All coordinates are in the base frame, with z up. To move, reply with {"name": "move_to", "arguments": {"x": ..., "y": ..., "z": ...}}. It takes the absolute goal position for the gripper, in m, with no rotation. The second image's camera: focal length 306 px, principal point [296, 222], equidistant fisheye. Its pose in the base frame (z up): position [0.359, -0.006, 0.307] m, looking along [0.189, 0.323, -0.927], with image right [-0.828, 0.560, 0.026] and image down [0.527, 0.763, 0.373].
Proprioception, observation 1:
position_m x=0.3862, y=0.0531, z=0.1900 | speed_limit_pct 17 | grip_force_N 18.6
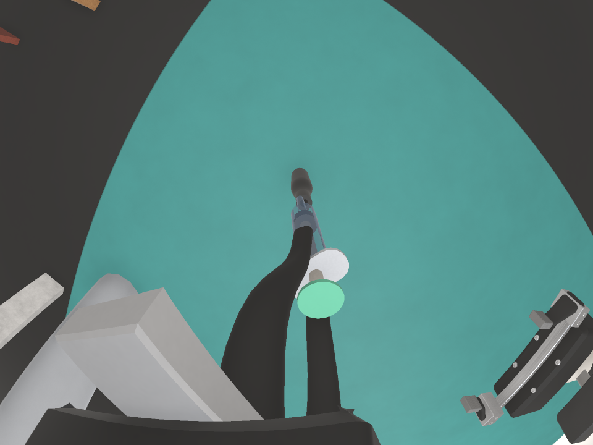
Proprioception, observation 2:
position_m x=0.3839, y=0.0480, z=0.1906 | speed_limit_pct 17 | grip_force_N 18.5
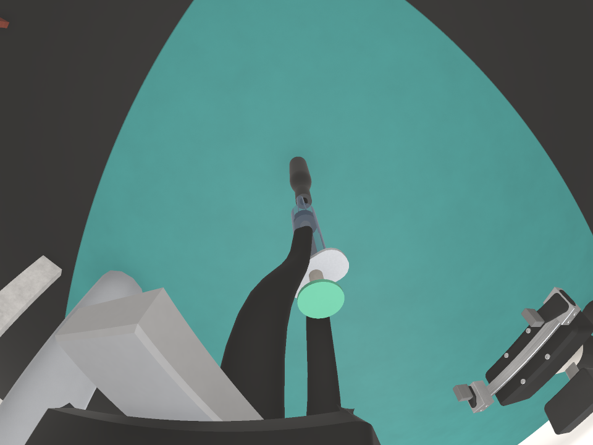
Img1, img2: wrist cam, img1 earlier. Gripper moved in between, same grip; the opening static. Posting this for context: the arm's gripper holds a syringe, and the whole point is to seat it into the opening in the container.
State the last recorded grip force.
18.5 N

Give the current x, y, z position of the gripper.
x=0.3839, y=0.0480, z=0.1906

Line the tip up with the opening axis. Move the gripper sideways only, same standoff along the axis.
{"name": "move_to", "arguments": {"x": 0.3842, "y": 0.0536, "z": 0.1906}}

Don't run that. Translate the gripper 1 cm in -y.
{"name": "move_to", "arguments": {"x": 0.3839, "y": 0.0380, "z": 0.1906}}

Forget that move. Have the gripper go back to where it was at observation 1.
{"name": "move_to", "arguments": {"x": 0.3862, "y": 0.0531, "z": 0.1900}}
